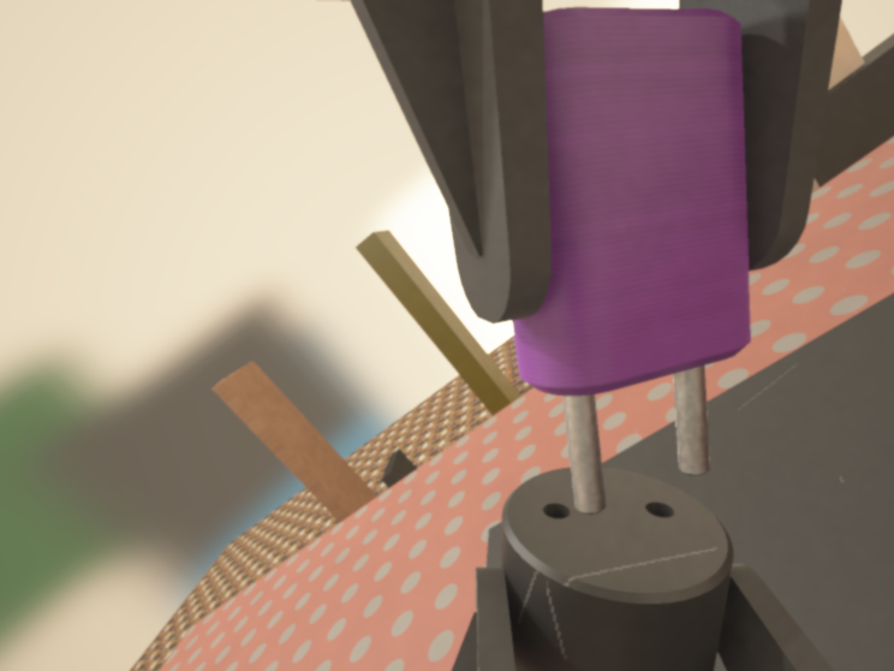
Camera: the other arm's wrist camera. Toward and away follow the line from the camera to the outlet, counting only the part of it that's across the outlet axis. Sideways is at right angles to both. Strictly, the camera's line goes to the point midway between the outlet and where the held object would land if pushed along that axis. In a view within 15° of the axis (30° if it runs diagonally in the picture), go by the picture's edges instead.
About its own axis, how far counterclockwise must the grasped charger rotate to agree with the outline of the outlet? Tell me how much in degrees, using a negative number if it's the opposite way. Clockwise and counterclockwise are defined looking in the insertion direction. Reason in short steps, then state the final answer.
Across its leading end, its midline runs from (578, 512) to (705, 467)
Matched to the outlet, that would run from (567, 499) to (723, 477)
So it's rolled about 20° counterclockwise
Answer: -20

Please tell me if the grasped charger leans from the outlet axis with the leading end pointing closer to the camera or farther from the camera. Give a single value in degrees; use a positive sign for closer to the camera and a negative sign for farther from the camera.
1

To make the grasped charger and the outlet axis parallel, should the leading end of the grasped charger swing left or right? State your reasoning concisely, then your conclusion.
Leading end at (644, 488)
50 mm back along its center line: (615, 131)
If it were straight, that would be at (684, 119)
The difference has a component of 69.0 px left
At about 8.64 px/mm, that's 69.0 / 8.64 = 8.0 mm
Its rear end leans asin(8.0 / 50) = 9° that way, so its leading end points right
Answer: Left

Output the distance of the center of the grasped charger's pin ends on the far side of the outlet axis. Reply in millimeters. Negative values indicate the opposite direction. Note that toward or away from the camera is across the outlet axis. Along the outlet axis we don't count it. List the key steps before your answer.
Leading end at (644, 488), outlet at (608, 510)
Gap along the axis ≈ 12.9 mm
Pushed straight in, it lands at (637, 561)
Its miss has a component of 44.8 px closer to the camera
Scale that way ≈ 3.46 px/mm
Offset = 44.8 / 3.46 = 12.9 mm
Answer: -12.9

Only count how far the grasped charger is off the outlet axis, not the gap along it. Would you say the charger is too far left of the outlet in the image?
No

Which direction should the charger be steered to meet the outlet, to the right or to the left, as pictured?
It should be steered to the left.

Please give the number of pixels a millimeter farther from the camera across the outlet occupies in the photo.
3.0

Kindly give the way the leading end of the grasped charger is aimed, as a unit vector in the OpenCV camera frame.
[0.15, 0.97, 0.20]

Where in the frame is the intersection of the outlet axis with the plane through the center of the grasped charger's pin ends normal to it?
(613, 446)
